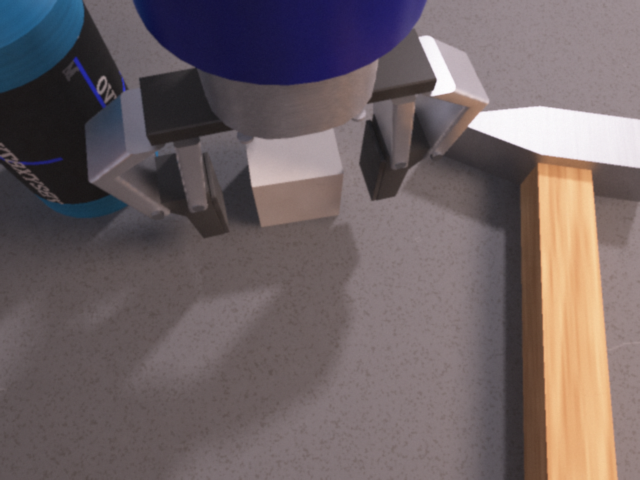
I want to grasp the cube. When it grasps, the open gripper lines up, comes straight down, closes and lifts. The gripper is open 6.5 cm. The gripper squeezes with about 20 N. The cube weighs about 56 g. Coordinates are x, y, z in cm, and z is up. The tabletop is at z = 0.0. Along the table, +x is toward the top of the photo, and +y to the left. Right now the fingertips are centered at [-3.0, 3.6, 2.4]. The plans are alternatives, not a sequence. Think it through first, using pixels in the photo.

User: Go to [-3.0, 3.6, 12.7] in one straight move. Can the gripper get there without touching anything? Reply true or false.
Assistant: Path of the gripper's tip: [296, 197] to [284, 5]
Height above the table: 2.4 cm to 12.7 cm
Nothing is in the way.
Answer: true

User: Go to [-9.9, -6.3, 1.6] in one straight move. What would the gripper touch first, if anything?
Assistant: Path of the gripper's tip: [296, 197] to [529, 353]
Height above the table: 2.4 cm to 1.6 cm
After 7.4 cm, a finger hits the hammer at [542, 286].
Answer: The hammer

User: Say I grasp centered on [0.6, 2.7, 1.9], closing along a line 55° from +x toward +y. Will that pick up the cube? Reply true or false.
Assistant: Open fingertips: [263, 108] and [370, 170]
Their height above the table: 1.9 cm
Way in: clear.
The fingers overlap it by 2.1 cm from their tips.
They meet a corner or a slope.
That's too steep for friction to hold.
Answer: false

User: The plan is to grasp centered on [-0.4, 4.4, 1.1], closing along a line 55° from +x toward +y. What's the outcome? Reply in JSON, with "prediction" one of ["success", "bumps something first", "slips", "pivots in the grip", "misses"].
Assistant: Open fingertips: [231, 132] and [335, 195]
Their height above the table: 1.1 cm
Way in: a finger hits the cube at [341, 165].
Answer: {"prediction": "bumps something first"}

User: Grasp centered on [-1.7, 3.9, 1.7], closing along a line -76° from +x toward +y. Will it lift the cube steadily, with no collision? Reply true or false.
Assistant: Open fingertips: [222, 193] and [354, 166]
Their height above the table: 1.7 cm
Way in: clear.
The fingers overlap it by 2.2 cm from their tips.
Width at the pads: 4.0 cm
Once gripped, the pads press on it head-on.
Weight: about 56 g
Center of mass: [292, 166], 0.5 cm horizontally from the middle of where it's gripped
The pads can hold that.
Answer: true
